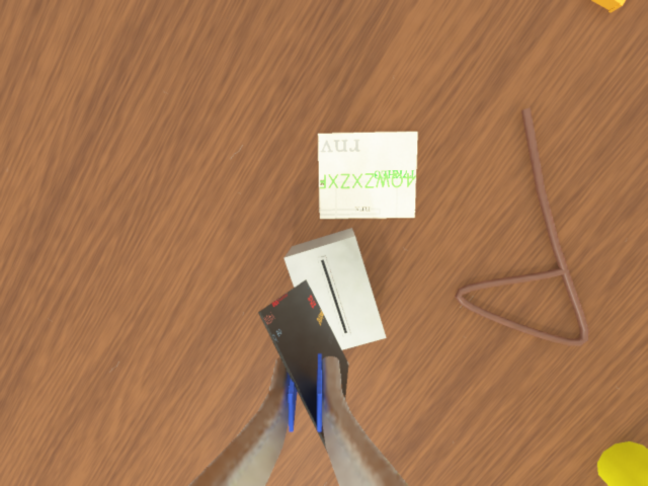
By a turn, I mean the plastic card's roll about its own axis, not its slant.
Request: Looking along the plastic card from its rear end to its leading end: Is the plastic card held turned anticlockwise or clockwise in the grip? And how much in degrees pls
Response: 28 deg anticlockwise
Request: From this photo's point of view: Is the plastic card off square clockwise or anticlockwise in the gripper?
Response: Anticlockwise
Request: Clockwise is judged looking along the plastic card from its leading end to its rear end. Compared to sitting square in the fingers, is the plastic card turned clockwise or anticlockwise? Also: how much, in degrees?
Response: 28 deg clockwise
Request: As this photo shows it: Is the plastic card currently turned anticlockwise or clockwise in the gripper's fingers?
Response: Anticlockwise
